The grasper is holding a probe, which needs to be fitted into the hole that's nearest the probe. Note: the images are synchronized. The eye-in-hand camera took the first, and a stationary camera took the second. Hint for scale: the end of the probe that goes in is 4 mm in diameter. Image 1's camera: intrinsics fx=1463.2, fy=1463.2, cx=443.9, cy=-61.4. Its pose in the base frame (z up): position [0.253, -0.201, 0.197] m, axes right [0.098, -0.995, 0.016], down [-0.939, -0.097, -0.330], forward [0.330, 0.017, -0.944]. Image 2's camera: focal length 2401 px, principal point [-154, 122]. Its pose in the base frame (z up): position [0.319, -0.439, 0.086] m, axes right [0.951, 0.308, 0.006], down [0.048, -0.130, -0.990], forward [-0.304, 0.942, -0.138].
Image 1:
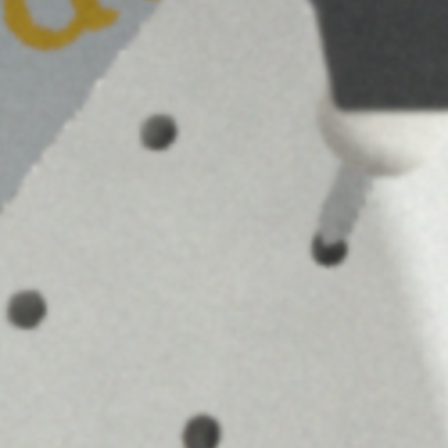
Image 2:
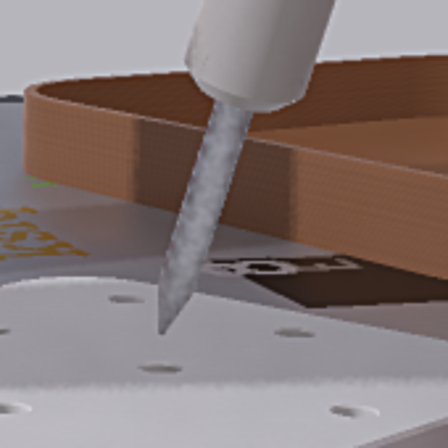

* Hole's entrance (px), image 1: [328, 248]
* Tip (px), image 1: [326, 244]
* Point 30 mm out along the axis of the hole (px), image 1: [310, 208]
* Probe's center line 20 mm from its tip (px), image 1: [359, 167]
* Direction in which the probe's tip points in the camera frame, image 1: [-0.24, 0.56, 0.79]
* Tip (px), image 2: [161, 333]
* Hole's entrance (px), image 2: [160, 367]
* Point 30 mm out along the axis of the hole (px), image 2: [167, 92]
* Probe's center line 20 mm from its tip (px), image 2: [213, 170]
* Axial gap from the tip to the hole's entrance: 3.7 mm
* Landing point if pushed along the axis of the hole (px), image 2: [160, 367]
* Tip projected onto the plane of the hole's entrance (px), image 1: [328, 248]
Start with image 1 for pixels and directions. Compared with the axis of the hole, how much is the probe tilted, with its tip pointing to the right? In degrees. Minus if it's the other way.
-13
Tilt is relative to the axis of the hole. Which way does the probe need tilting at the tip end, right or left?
Right
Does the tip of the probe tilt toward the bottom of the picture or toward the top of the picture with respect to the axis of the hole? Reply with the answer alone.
Down
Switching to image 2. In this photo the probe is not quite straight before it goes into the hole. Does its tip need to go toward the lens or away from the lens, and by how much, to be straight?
Toward the lens, 14°
